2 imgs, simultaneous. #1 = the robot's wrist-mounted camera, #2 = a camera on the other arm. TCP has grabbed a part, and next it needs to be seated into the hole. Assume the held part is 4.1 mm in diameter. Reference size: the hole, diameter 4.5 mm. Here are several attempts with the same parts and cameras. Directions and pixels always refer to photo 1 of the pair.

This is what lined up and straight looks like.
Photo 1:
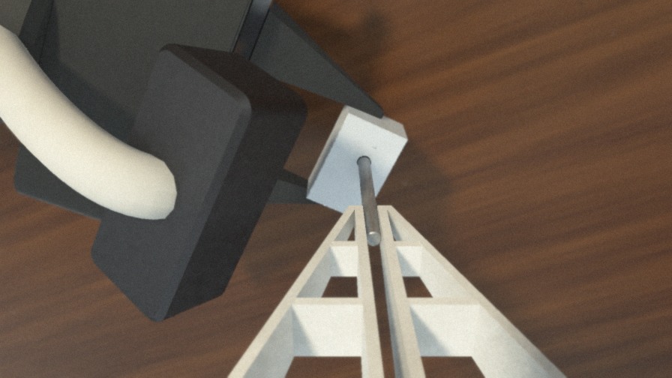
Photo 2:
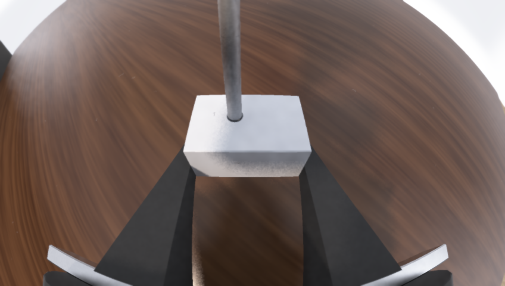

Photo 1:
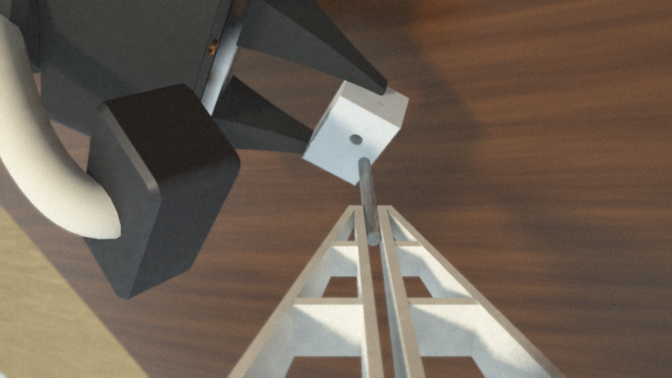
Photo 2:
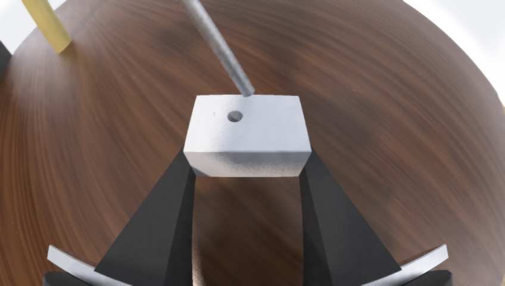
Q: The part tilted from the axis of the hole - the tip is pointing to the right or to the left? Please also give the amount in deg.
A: left, 9°
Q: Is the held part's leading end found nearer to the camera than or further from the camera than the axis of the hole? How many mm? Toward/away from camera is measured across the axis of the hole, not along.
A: further, 5.4 mm
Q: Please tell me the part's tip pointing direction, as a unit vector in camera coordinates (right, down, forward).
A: [0.00, -0.43, 0.90]

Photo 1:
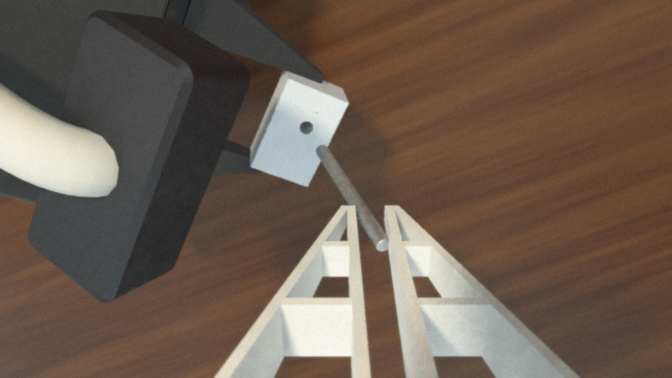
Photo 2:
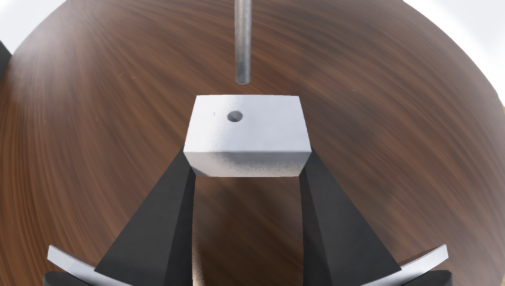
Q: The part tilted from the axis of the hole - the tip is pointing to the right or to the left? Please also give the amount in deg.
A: left, 11°
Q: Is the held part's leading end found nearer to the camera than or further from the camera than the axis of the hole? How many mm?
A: further, 5.2 mm
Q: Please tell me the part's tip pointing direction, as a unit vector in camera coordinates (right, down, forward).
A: [-0.34, -0.55, 0.77]

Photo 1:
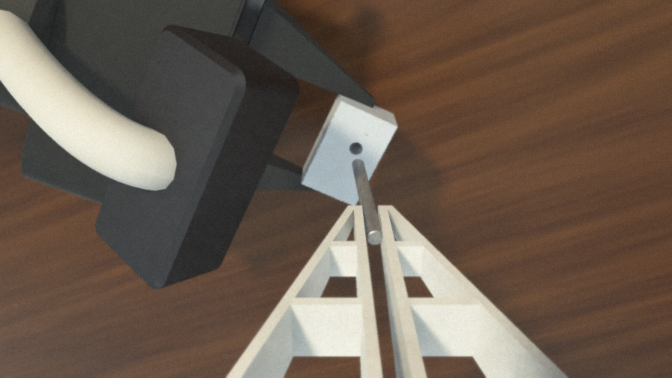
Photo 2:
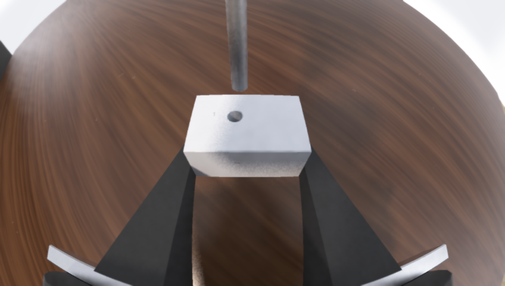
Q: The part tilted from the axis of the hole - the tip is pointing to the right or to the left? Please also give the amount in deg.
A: left, 3°
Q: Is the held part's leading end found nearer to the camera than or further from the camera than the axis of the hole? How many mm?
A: further, 2.0 mm
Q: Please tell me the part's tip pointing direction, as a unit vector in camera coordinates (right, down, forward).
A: [-0.05, -0.41, 0.91]

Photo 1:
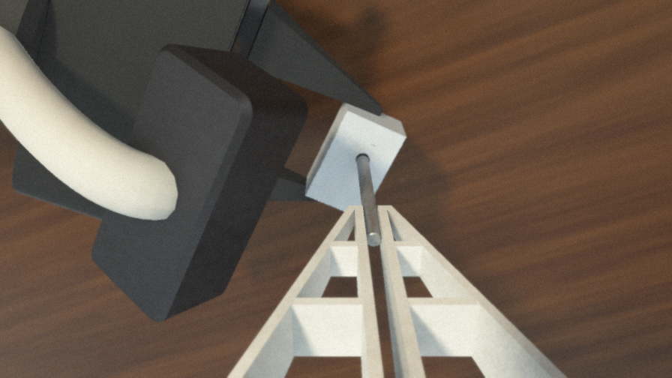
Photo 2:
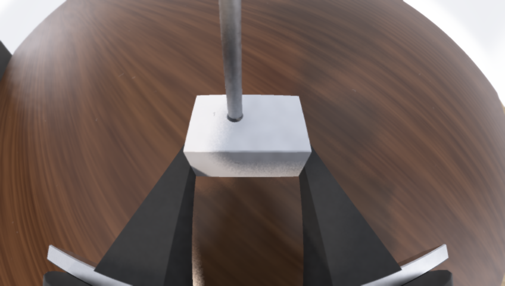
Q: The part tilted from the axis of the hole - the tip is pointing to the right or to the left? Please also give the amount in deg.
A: 0°
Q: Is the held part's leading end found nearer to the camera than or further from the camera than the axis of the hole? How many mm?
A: further, 0.1 mm
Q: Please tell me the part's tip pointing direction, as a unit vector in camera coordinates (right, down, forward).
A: [-0.01, -0.44, 0.90]
